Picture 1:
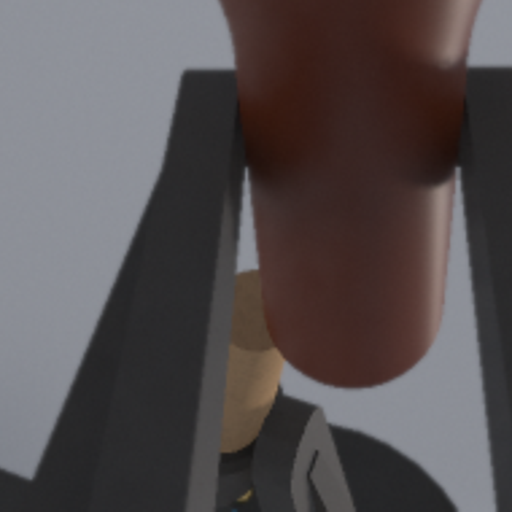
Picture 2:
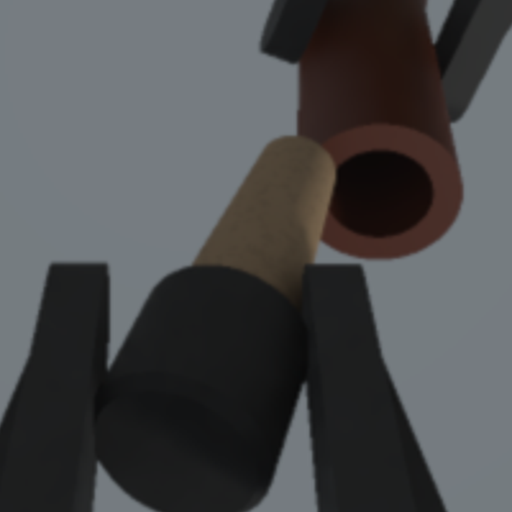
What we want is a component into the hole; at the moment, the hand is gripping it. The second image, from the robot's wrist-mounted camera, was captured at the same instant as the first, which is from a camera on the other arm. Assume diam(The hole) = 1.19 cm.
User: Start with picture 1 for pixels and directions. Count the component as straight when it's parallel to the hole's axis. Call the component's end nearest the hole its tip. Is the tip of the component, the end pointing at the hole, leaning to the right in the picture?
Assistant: Yes
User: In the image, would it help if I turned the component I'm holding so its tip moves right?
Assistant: No
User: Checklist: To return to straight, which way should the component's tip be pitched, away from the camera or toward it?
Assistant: The tip should be pitched 5° away from the camera.
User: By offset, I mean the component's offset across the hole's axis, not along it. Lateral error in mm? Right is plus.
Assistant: -10 mm
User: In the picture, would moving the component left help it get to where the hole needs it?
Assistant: No
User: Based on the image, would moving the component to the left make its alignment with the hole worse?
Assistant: Yes
